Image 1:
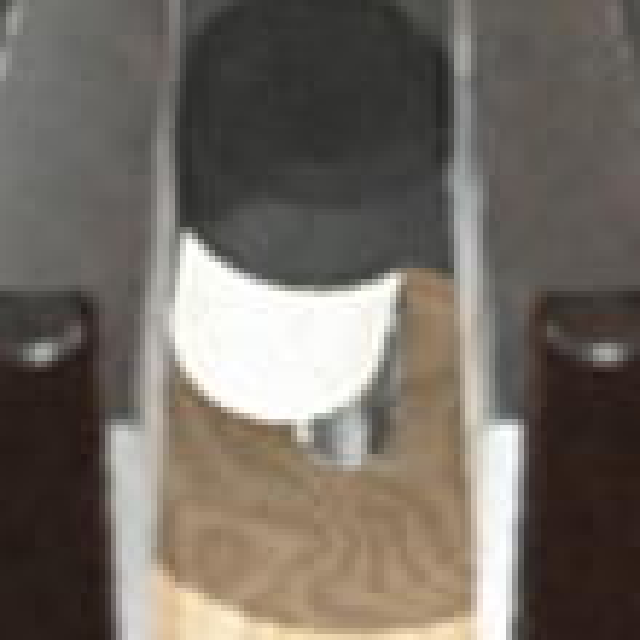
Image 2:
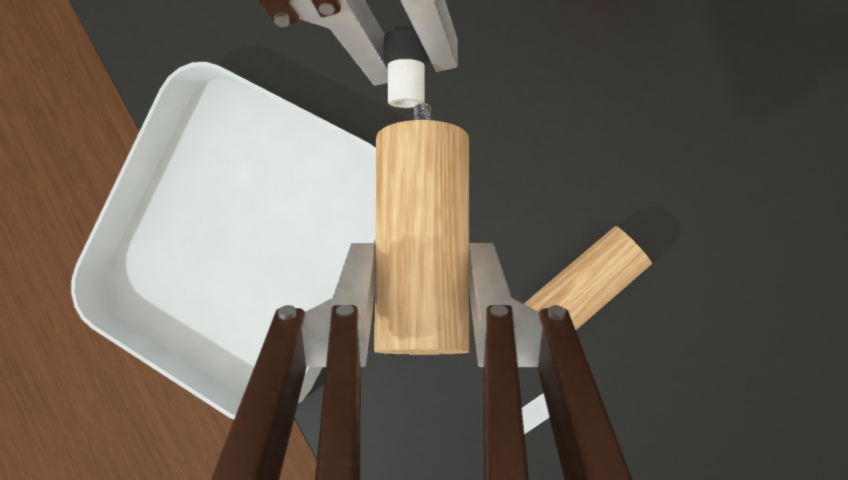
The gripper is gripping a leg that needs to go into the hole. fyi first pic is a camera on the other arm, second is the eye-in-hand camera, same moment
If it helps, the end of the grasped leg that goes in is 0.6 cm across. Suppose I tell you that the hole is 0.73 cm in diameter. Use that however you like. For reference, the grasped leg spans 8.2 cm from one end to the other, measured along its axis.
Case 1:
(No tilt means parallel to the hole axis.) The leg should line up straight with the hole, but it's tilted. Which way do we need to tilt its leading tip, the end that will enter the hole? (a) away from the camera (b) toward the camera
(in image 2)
b

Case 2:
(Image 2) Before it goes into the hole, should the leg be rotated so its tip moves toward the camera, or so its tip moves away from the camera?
It should be rotated so its tip moves toward the camera.

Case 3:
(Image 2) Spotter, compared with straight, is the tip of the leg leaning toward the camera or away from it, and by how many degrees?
Away from the camera, 11°

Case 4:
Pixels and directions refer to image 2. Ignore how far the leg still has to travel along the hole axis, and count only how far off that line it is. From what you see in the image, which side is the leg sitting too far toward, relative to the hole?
The right

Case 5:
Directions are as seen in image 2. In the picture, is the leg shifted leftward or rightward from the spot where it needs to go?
It's shifted rightward.

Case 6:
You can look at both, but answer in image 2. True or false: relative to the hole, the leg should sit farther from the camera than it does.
False

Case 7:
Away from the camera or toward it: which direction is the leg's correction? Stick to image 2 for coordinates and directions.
Toward the camera.

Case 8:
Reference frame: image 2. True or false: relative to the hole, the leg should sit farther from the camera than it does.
False
